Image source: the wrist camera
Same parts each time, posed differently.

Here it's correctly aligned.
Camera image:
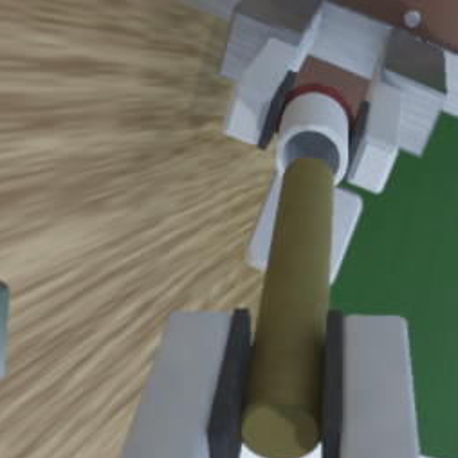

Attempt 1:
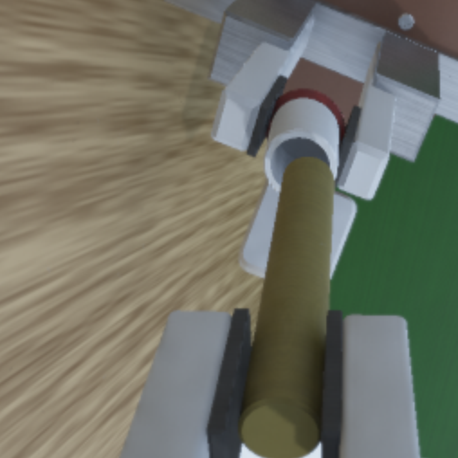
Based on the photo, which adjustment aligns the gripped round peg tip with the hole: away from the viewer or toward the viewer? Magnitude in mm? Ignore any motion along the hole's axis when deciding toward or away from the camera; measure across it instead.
Away, 0.5 mm
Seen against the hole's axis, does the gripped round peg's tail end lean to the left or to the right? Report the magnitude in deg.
0.0 degrees

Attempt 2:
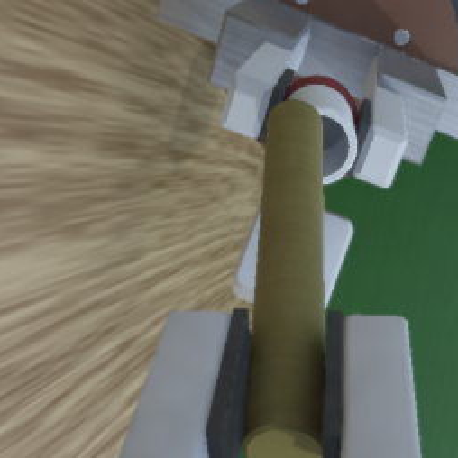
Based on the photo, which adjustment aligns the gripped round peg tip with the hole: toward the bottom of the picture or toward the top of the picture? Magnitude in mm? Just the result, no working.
Down, 5.6 mm
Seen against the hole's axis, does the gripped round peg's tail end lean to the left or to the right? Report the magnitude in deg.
Left, 1.1 degrees

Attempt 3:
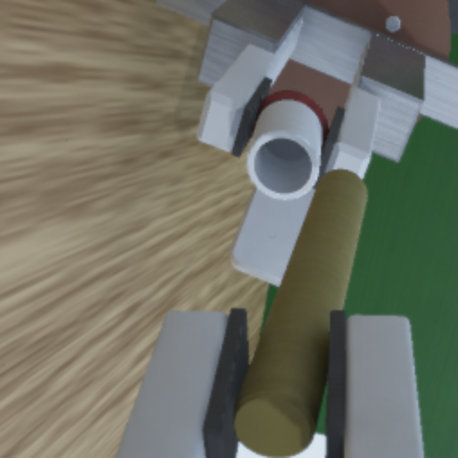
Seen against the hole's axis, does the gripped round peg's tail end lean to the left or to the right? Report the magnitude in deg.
Left, 5.8 degrees

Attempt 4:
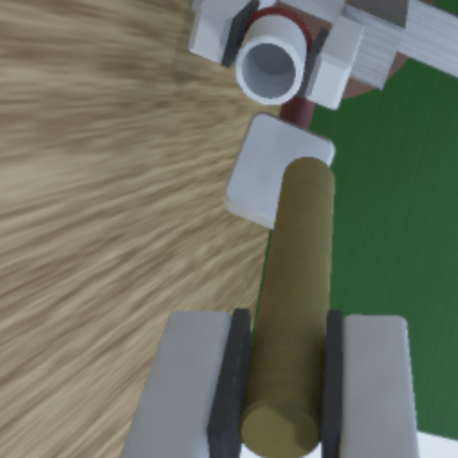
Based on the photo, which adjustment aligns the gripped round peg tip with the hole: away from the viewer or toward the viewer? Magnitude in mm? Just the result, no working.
Toward, 8.2 mm
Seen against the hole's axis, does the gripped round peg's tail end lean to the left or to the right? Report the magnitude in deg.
0.0 degrees

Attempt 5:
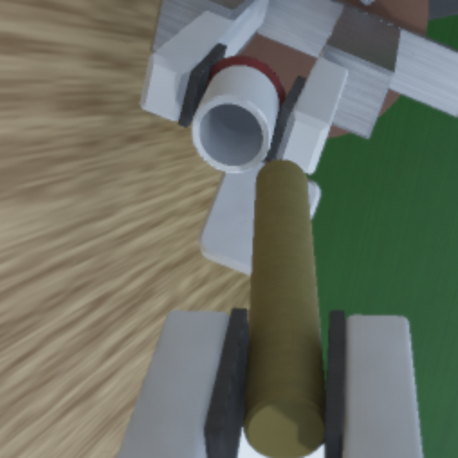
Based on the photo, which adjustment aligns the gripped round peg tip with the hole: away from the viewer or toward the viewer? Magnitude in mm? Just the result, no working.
Toward, 5.6 mm
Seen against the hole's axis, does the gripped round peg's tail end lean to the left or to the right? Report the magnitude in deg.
Right, 4.2 degrees

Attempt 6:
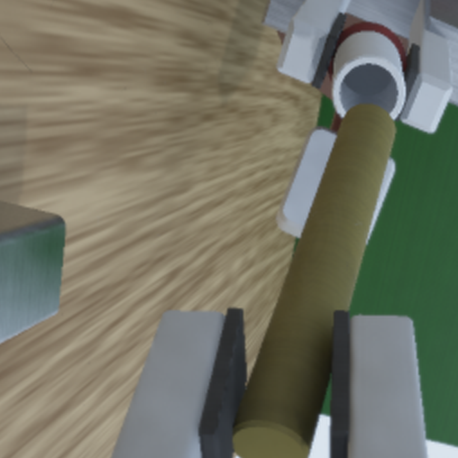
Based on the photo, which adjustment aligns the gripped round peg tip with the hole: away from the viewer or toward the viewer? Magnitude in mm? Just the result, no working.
Toward, 0.1 mm
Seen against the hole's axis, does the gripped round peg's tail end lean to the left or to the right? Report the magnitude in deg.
Left, 10.8 degrees

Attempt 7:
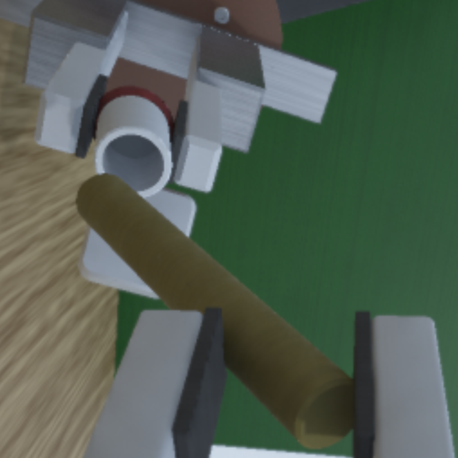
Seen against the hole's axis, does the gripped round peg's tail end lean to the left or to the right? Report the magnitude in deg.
Right, 22.1 degrees
